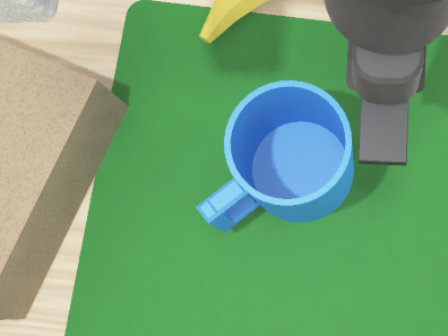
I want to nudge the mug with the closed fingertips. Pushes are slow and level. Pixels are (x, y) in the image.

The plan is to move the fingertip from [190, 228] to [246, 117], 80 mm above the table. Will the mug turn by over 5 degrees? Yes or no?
Yes
